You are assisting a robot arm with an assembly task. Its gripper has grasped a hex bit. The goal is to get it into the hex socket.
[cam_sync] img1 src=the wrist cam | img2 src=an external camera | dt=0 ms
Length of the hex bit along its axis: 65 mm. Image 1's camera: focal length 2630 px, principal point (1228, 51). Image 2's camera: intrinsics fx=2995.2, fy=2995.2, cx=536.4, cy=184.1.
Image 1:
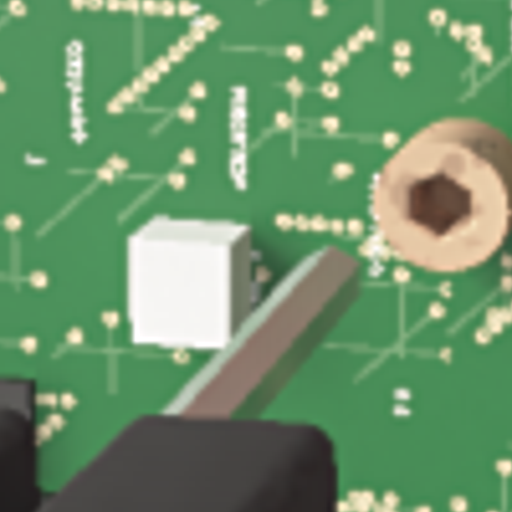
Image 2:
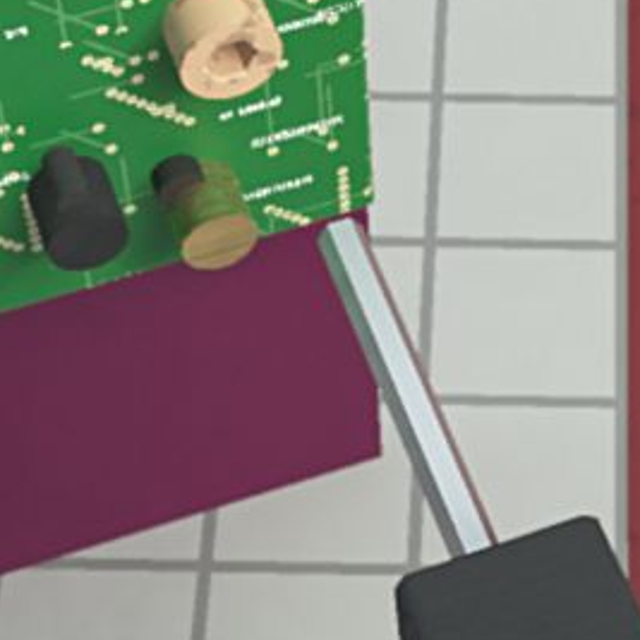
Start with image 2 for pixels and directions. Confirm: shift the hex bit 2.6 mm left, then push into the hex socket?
Not yet. Swing the hex bit's rear end 2.2° to the near side, pivoting on its tip. Then make that move, and guide it straight in.
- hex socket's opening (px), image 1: (440, 207)
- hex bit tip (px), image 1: (333, 275)
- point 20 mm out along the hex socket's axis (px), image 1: (343, 309)
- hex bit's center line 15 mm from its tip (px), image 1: (252, 368)
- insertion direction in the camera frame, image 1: [0.01, -0.25, 0.97]
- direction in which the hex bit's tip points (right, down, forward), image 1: [-0.03, -0.26, 0.97]
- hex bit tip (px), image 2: (339, 231)
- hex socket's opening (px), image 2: (231, 61)
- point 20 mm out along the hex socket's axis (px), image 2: (303, 230)
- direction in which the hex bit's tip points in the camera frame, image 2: [-0.36, -0.75, 0.56]
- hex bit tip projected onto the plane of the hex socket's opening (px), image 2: (260, 51)
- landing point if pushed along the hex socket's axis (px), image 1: (438, 169)

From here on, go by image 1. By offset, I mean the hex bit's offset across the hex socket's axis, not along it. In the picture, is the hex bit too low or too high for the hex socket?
It's too high in the picture.

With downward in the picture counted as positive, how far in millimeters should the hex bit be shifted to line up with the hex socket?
+2.7 mm
